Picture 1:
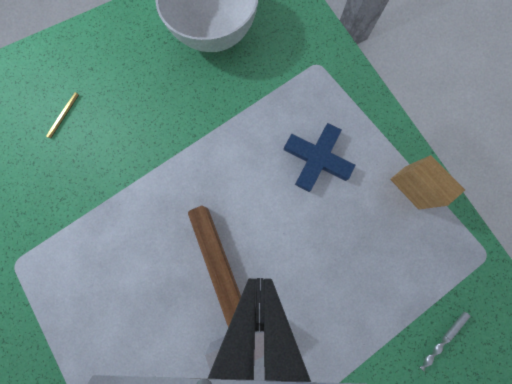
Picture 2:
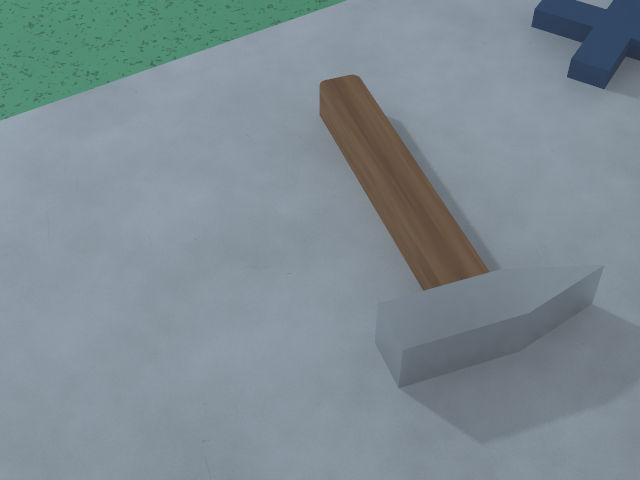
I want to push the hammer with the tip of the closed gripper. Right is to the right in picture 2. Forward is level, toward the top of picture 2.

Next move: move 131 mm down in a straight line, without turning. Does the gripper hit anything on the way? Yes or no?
No
